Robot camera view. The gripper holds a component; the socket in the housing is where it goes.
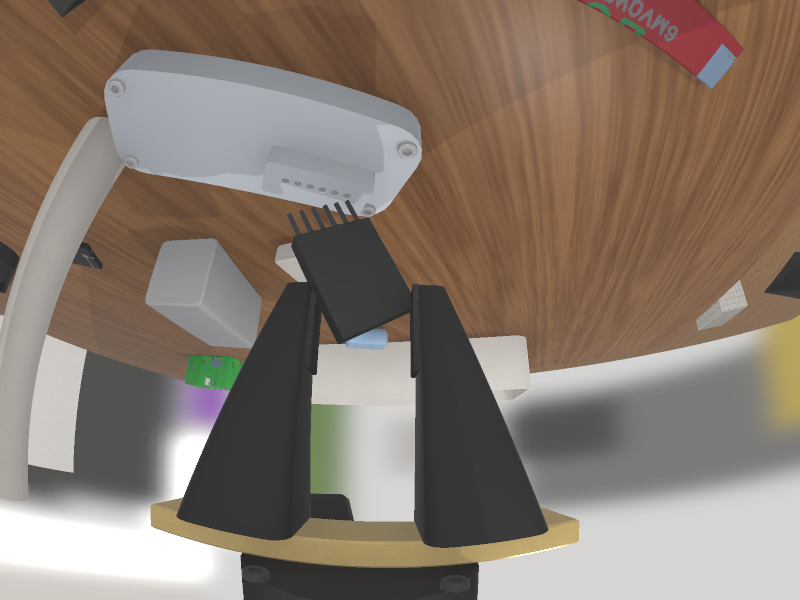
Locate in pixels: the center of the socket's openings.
(316, 188)

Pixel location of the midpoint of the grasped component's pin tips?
(319, 207)

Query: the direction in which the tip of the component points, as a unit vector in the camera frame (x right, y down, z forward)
[-0.48, -0.86, 0.16]

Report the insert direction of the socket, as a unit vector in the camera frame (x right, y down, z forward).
[0.00, -0.92, 0.39]

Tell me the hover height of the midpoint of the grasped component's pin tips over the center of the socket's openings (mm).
5.0 mm

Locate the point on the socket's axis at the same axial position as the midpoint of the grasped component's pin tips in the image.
(313, 202)

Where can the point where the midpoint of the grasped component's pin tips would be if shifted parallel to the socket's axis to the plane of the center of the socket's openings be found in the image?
(321, 193)

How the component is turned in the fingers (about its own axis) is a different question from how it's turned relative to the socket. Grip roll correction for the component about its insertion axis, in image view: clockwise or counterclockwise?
counterclockwise

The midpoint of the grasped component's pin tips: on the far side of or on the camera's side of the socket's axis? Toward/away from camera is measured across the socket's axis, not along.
far side

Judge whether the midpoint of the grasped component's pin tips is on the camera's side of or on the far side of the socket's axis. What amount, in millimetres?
far side, 1.7 mm

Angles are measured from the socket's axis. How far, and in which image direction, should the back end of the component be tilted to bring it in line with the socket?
31° to the left

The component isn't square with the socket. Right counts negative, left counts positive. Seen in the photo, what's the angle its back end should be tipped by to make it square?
31°

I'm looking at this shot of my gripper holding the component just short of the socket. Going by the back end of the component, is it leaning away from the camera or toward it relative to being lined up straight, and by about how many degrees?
Away from the camera, 2°

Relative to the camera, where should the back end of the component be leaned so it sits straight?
Toward the camera

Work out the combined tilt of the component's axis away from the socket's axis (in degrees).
31°
